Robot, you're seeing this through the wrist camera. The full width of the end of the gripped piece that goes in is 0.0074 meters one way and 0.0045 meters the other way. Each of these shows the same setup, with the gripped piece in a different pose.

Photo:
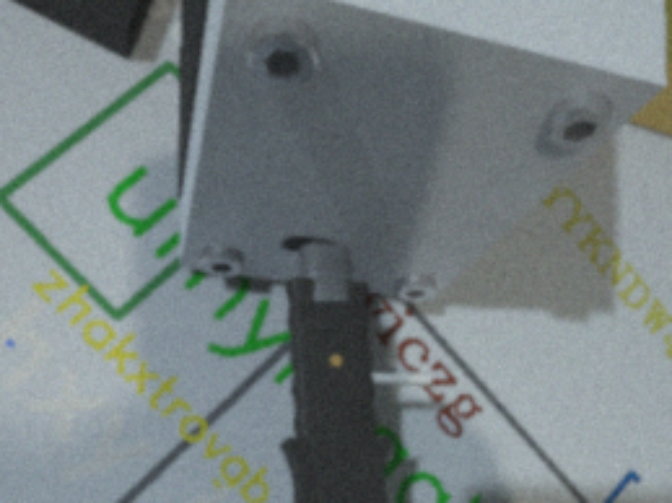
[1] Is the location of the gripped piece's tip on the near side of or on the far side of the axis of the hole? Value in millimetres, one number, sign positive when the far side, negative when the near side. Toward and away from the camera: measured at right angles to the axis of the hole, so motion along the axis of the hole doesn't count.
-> 0
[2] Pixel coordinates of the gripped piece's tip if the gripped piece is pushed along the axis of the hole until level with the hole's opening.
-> (324, 247)

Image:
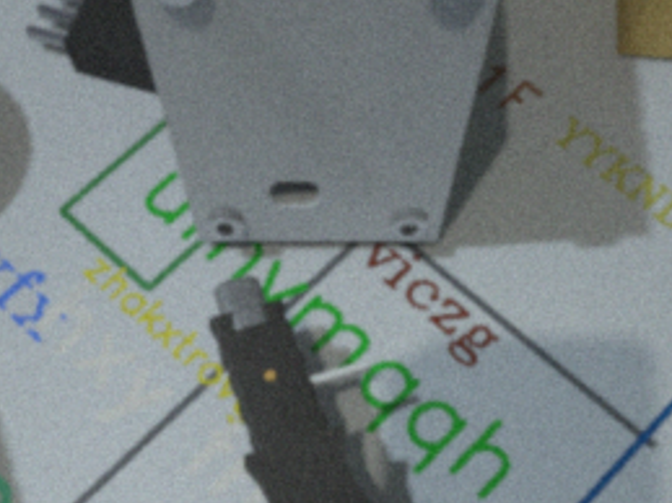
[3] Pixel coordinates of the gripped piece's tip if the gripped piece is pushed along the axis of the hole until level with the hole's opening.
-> (239, 190)
